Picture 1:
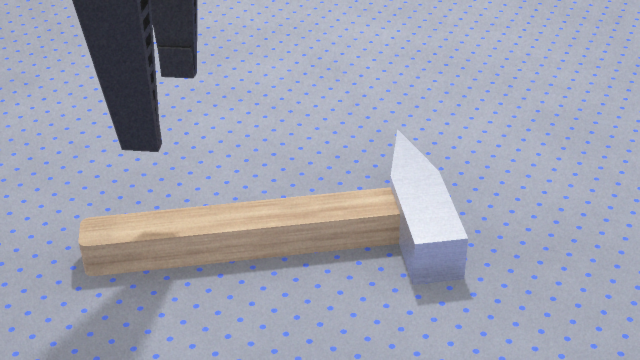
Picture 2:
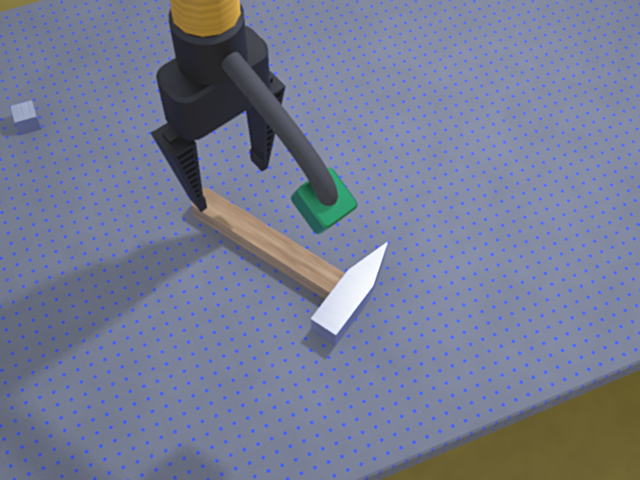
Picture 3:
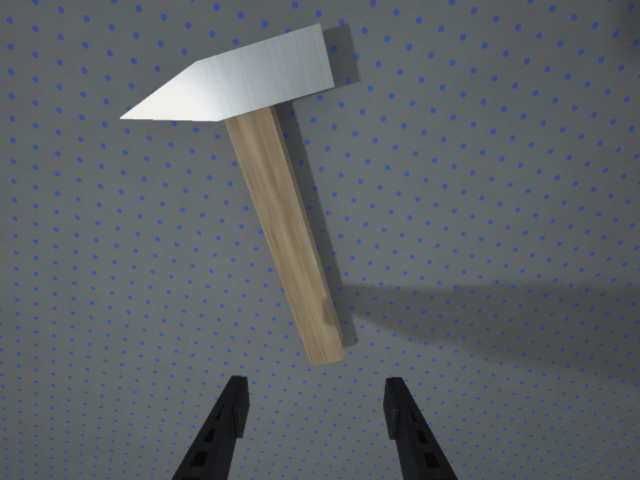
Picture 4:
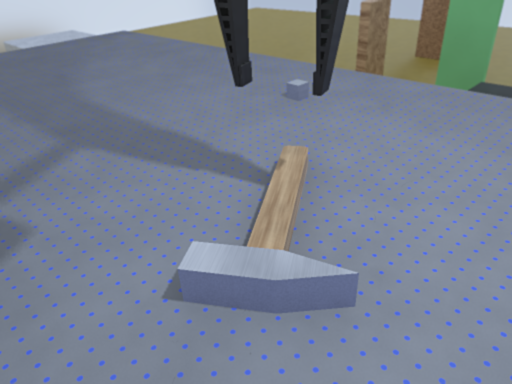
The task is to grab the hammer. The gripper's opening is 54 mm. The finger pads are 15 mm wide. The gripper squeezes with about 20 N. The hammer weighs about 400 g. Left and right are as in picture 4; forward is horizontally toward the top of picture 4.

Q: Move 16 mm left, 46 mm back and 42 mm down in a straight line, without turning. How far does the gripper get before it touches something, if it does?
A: All the way
